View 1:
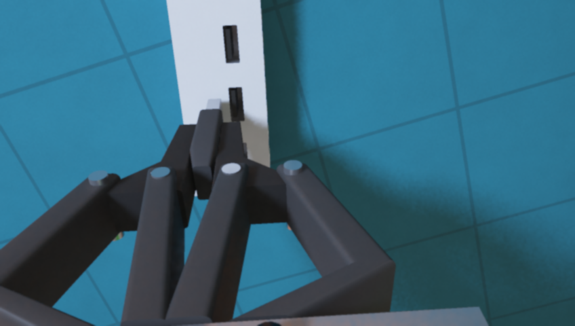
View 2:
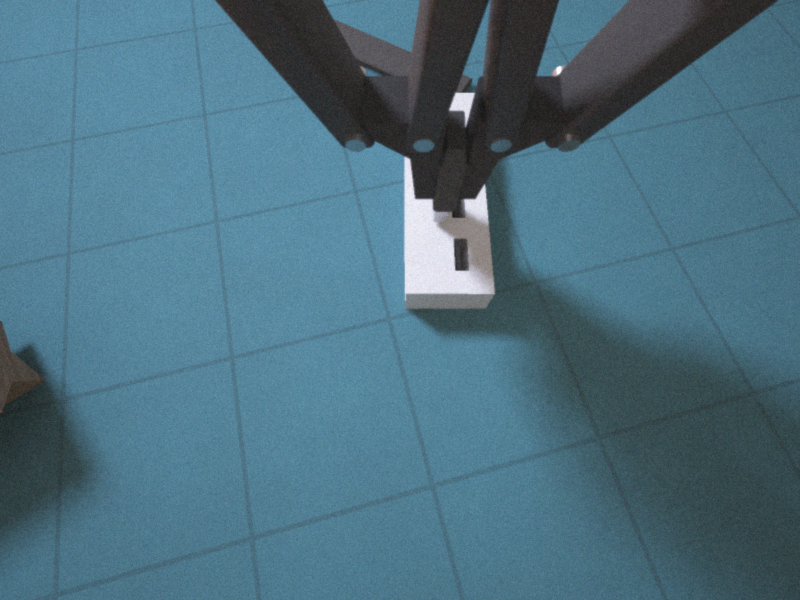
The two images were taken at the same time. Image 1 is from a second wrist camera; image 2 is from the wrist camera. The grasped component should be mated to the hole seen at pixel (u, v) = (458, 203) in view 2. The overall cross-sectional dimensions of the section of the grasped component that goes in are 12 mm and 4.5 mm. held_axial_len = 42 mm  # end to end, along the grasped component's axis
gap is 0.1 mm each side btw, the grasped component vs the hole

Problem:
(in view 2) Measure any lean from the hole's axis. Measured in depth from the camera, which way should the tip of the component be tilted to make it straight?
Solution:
Toward the camera
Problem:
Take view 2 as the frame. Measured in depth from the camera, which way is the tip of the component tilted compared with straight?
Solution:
Away from the camera
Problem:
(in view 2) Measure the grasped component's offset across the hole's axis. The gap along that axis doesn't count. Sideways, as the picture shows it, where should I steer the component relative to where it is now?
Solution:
Further right
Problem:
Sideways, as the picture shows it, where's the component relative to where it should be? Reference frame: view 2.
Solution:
Too far left
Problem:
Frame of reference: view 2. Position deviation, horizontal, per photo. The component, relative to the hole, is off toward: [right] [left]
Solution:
Left
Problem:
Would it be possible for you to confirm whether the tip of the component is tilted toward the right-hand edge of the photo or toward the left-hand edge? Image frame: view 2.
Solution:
It is tilted toward the left-hand edge.
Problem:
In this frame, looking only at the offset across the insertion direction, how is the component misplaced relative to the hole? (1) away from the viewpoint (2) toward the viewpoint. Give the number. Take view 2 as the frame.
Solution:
2
